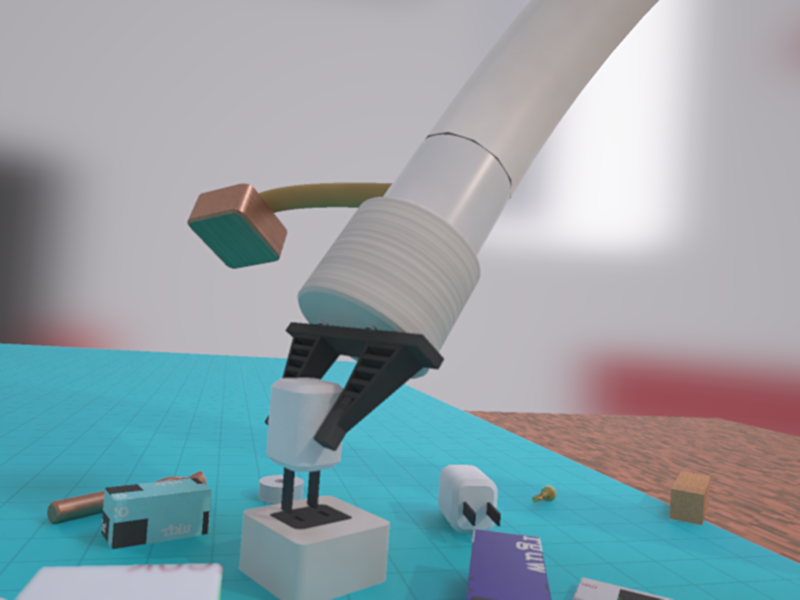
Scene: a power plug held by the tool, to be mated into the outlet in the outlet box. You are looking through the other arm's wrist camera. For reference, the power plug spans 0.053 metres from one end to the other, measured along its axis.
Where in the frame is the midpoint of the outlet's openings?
[311, 515]
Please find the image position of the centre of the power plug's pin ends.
[299, 509]
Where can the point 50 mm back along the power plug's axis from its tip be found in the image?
[308, 388]
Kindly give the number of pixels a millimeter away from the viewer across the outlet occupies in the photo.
0.8
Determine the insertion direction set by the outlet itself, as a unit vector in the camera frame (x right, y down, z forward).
[-0.07, 1.00, -0.03]
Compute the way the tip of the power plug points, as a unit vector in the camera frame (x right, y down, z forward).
[-0.07, 1.00, -0.03]
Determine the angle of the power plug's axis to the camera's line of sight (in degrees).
72.3°
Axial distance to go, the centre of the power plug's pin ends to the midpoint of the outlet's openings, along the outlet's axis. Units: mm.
3.9 mm
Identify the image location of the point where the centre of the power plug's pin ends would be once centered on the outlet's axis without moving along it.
[311, 506]
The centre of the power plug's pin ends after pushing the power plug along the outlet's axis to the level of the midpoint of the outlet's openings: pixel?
[298, 518]
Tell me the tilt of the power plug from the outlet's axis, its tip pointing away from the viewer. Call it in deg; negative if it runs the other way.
-0.2
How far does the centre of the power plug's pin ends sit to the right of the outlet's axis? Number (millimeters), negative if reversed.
-5.1
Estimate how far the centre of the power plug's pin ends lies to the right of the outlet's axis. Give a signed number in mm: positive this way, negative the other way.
-5.1
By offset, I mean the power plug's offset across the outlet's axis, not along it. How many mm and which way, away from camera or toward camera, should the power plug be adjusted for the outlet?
4.1 mm away from the camera.
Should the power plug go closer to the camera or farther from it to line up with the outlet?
Farther
